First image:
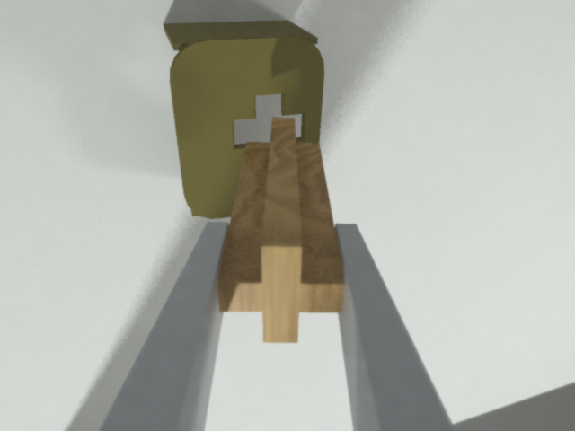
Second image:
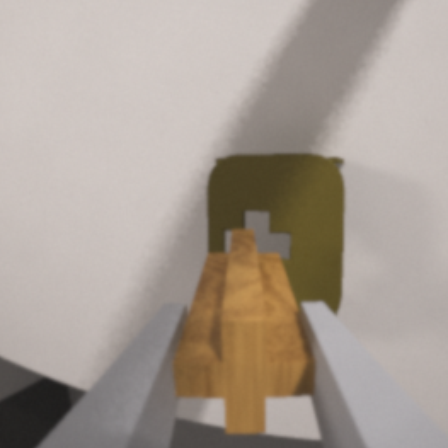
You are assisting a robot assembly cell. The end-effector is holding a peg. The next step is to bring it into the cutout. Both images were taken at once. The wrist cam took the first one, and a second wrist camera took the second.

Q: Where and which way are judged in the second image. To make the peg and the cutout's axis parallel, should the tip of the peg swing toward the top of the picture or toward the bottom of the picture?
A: Down

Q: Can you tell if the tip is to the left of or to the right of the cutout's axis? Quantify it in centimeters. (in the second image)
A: 0.31 cm right

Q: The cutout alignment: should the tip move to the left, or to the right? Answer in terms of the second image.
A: Left

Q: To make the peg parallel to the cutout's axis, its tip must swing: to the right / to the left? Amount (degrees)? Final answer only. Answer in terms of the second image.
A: 18° right

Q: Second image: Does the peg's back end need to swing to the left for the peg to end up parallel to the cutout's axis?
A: Yes

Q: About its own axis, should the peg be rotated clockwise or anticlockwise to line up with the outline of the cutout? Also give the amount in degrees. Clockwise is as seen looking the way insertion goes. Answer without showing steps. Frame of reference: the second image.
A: 0°

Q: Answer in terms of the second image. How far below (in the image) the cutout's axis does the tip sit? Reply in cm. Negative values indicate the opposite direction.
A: 0.26

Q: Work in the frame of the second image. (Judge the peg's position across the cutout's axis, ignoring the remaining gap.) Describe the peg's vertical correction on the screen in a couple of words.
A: Move it up

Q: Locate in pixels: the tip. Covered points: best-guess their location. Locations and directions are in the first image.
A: (282, 152)

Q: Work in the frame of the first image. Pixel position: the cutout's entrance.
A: (269, 130)

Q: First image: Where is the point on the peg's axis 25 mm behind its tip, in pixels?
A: (282, 175)

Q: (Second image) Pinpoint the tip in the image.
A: (243, 263)

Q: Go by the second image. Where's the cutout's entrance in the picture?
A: (255, 245)

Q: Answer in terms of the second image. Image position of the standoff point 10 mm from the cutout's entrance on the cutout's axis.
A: (250, 249)

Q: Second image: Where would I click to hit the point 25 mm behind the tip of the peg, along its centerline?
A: (243, 280)

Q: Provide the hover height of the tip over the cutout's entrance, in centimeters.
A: 3.19

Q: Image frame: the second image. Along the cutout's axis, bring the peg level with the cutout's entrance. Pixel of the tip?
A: (261, 250)

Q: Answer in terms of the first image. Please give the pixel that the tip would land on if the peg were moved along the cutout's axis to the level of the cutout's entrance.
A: (264, 126)
